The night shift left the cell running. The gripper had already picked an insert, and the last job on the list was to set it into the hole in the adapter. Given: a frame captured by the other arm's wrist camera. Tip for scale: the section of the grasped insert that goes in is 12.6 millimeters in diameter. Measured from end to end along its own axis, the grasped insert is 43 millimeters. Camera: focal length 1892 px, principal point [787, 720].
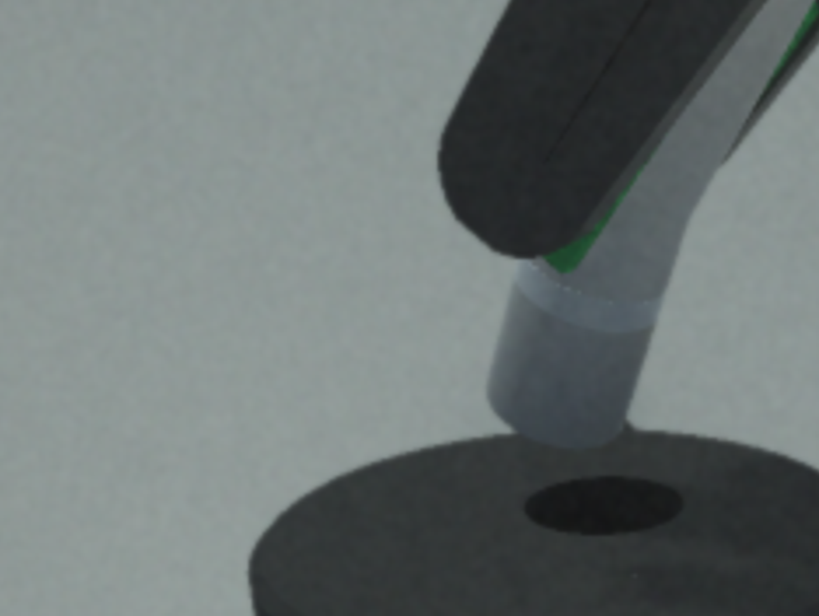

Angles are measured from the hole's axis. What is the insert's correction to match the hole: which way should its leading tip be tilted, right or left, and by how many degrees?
Right, 17 degrees
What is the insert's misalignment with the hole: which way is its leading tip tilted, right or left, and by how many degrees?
Left, 17 degrees
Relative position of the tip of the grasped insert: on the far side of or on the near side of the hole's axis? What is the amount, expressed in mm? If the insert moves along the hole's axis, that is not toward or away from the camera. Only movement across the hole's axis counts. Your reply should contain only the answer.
2 mm to the far side
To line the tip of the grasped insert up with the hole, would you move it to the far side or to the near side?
near side
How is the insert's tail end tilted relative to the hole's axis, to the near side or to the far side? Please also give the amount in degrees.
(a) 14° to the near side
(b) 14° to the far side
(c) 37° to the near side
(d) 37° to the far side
a
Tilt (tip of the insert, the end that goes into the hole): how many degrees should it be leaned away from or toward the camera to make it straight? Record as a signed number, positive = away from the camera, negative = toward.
-14°
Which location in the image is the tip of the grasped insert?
[554, 408]
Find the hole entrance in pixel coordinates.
[604, 504]
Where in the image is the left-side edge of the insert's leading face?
[487, 394]
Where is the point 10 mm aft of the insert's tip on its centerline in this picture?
[582, 311]
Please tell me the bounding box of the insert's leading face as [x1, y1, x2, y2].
[487, 370, 619, 448]
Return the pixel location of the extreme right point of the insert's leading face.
[619, 422]
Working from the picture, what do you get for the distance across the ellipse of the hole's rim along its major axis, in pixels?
160
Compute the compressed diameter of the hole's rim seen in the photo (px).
58
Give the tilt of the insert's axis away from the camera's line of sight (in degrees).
59
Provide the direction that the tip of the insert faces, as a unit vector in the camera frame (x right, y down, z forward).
[-0.31, 0.73, 0.61]
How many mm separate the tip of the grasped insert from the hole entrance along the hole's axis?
9 mm
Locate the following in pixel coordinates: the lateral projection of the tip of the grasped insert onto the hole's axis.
[599, 413]
